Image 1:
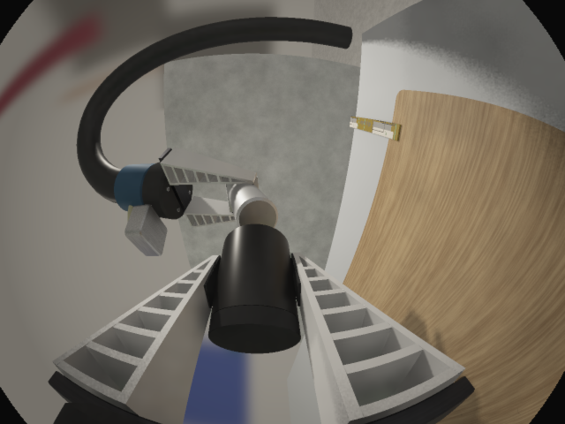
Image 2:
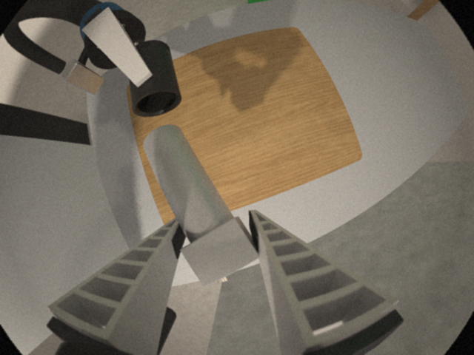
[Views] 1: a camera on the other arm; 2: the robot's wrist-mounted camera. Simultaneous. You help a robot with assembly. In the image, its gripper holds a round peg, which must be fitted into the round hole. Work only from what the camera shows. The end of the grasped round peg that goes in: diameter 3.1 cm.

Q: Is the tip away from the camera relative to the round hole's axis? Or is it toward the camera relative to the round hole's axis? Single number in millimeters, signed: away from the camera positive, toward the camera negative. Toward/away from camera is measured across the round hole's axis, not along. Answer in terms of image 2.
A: 1.4
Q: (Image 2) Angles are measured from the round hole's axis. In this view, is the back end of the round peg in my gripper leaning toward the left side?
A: No
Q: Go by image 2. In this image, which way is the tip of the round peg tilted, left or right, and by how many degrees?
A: Left, 10 degrees
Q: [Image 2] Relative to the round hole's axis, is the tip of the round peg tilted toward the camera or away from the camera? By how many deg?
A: Away, 19°
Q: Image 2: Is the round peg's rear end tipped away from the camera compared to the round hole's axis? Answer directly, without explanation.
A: No
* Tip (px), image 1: x=258, y=219
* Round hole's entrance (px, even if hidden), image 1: x=256, y=249
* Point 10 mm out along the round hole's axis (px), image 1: x=256, y=238
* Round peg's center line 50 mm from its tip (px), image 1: x=247, y=201
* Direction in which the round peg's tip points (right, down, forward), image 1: [0.29, 0.32, -0.90]
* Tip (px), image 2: x=161, y=138
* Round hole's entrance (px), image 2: x=157, y=104
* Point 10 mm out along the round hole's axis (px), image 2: x=159, y=115
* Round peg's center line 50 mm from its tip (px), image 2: x=192, y=196
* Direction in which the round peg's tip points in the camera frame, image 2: [-0.53, -0.82, 0.21]
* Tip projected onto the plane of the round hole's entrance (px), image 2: x=154, y=106
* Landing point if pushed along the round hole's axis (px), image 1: x=257, y=246
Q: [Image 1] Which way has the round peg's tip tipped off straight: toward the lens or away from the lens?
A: Toward the lens, by 17°.
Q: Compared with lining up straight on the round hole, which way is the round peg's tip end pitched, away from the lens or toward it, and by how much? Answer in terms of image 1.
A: Toward the lens, 17°
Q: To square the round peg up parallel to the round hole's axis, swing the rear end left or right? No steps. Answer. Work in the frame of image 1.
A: Right
